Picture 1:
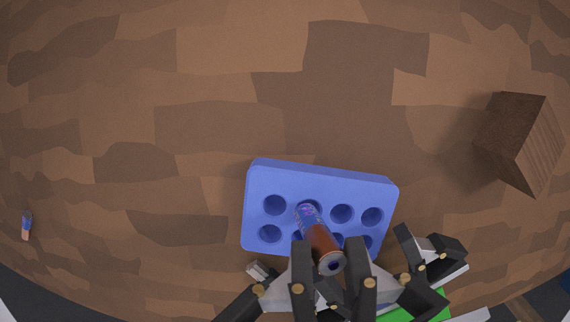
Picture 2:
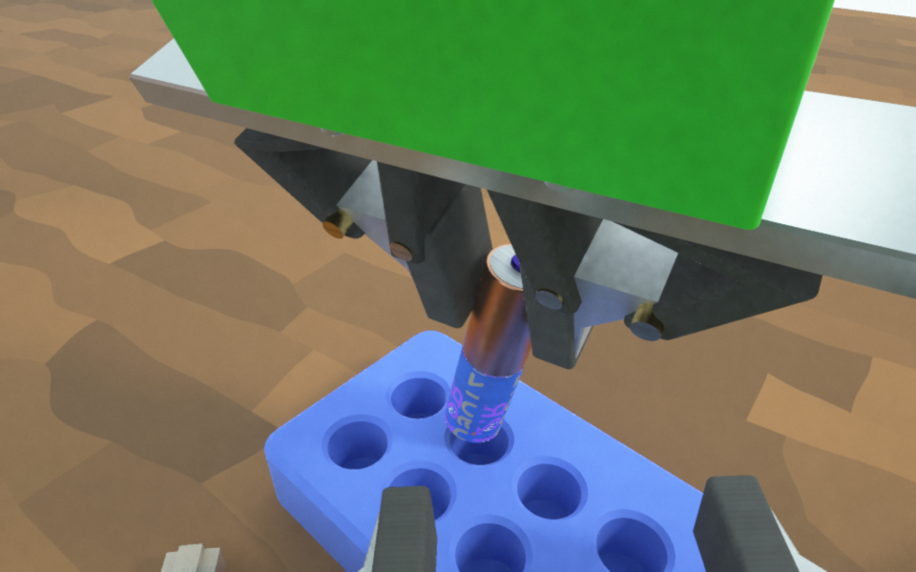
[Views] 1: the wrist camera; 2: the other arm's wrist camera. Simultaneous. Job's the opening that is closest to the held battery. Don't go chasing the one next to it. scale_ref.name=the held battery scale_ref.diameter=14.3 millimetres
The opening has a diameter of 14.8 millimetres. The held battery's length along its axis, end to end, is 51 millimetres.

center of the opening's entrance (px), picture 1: (308,211)
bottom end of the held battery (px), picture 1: (305,213)
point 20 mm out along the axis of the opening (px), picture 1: (311,227)
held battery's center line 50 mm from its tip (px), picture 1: (333,264)
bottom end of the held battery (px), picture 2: (472,418)
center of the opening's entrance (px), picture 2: (479,437)
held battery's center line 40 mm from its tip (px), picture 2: (510,303)
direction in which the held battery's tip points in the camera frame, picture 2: [-0.18, 0.73, 0.66]
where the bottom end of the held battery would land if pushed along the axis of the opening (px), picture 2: (472,430)
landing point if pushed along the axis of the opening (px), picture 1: (304,210)
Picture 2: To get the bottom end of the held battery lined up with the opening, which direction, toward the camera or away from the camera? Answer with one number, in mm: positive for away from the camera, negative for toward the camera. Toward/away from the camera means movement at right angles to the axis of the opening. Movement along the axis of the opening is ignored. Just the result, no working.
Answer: -1.9
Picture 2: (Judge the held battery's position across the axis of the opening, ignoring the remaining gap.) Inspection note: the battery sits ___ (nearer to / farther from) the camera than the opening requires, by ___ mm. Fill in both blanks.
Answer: Farther from, 1.9 mm
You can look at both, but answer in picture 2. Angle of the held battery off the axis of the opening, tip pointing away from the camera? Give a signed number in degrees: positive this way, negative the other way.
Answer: +4.9
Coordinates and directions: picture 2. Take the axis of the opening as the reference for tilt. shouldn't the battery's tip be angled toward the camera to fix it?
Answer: yes
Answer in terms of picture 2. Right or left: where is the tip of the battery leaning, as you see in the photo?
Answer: left
